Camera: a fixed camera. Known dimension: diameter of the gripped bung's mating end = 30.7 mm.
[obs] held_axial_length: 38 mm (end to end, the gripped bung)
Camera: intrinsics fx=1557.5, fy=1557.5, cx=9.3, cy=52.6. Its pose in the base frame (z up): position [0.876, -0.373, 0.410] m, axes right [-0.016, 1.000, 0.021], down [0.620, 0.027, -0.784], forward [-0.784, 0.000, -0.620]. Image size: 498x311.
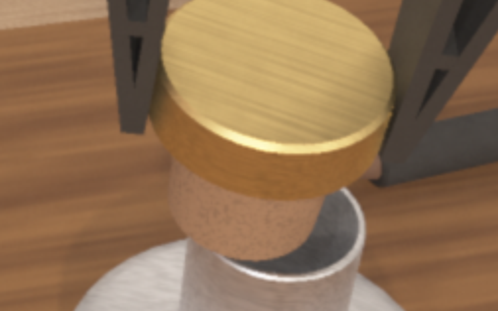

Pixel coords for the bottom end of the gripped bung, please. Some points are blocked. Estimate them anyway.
(241, 202)
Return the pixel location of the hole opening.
(278, 215)
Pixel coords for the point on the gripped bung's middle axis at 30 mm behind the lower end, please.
(269, 92)
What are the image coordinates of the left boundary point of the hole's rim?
(199, 201)
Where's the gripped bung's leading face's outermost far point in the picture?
(251, 150)
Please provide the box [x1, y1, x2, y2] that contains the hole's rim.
[198, 161, 358, 274]
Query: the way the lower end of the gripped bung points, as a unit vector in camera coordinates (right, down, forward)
[-0.06, 0.73, 0.68]
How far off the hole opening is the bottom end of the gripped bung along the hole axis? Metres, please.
0.0034 m
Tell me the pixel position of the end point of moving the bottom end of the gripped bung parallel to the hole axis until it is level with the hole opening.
(239, 215)
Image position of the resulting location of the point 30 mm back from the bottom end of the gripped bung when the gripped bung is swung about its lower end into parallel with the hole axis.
(260, 82)
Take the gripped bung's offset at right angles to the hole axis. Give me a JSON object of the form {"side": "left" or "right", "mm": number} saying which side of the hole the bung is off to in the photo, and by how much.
{"side": "left", "mm": 7.4}
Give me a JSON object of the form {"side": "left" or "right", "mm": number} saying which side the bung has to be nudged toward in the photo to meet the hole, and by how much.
{"side": "right", "mm": 7.4}
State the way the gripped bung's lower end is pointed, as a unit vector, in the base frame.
[-0.09, -0.04, -1.00]
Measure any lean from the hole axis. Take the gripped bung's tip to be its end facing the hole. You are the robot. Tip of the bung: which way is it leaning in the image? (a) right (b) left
b
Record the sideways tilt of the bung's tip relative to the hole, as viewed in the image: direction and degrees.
Left, 4°
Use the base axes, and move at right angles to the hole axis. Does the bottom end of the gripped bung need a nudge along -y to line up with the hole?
No
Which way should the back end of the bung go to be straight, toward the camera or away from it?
Away from the camera, by 4°.
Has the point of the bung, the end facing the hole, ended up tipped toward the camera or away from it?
Away from it
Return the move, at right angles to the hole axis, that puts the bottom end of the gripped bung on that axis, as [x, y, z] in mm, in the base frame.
[-0.1, 7.6, 0.0]
